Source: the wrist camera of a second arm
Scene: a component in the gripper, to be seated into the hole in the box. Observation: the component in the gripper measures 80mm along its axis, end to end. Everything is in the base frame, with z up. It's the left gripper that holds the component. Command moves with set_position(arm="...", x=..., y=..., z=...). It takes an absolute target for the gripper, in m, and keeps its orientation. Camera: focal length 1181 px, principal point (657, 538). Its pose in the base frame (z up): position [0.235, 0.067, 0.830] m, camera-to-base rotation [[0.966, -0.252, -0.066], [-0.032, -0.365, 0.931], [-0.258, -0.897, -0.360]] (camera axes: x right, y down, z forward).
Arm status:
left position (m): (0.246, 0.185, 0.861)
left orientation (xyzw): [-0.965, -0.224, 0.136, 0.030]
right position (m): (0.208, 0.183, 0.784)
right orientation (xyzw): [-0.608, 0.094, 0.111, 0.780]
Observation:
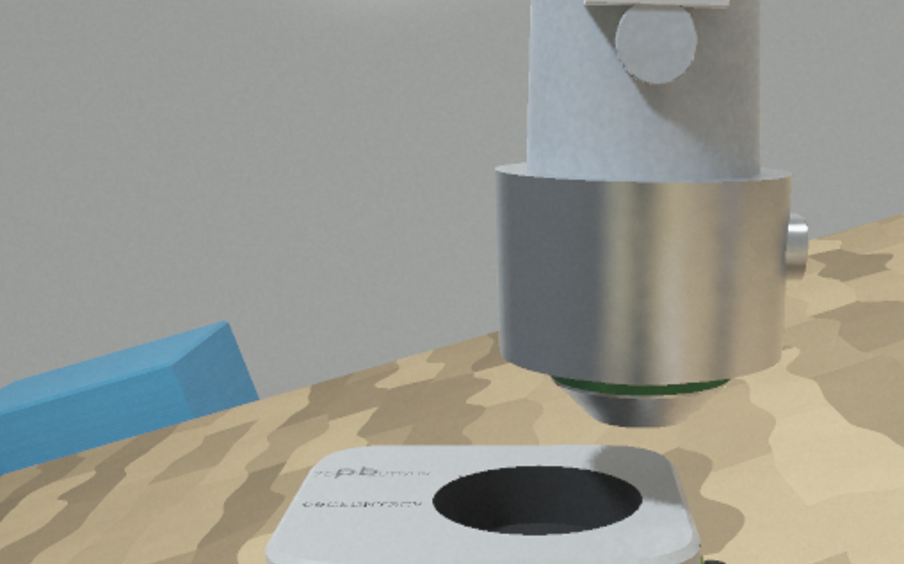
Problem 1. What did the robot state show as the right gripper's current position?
(0.208, 0.183, 0.784)

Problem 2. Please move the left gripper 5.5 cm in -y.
set_position(arm="left", x=0.246, y=0.130, z=0.861)

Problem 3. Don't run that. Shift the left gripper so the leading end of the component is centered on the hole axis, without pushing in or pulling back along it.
set_position(arm="left", x=0.236, y=0.180, z=0.864)
